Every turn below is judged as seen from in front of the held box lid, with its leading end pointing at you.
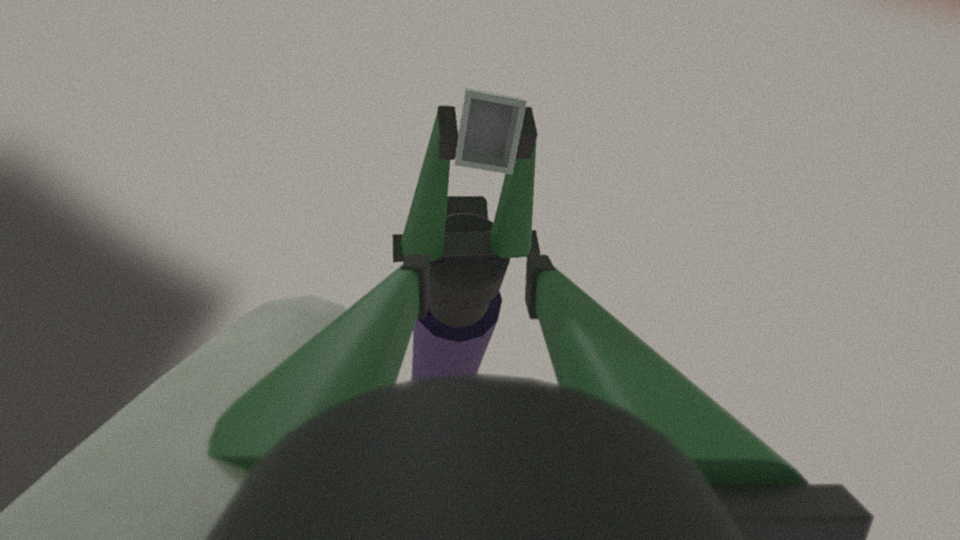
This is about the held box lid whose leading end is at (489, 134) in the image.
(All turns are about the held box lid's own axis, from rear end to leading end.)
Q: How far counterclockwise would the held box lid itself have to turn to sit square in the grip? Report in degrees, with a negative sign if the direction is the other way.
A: +9

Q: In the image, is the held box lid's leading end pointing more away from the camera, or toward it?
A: Toward
